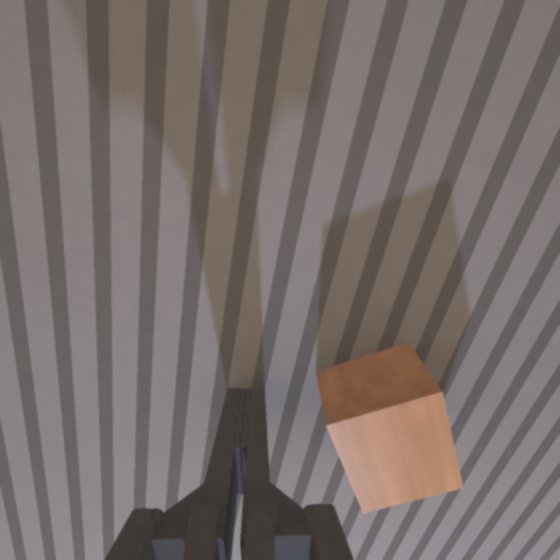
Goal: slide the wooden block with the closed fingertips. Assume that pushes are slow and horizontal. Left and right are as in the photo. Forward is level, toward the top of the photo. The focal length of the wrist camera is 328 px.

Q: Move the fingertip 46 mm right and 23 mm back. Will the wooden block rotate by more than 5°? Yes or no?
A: Yes

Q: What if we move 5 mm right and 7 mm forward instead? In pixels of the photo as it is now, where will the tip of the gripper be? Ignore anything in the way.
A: (260, 396)

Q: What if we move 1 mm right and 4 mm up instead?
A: (249, 418)
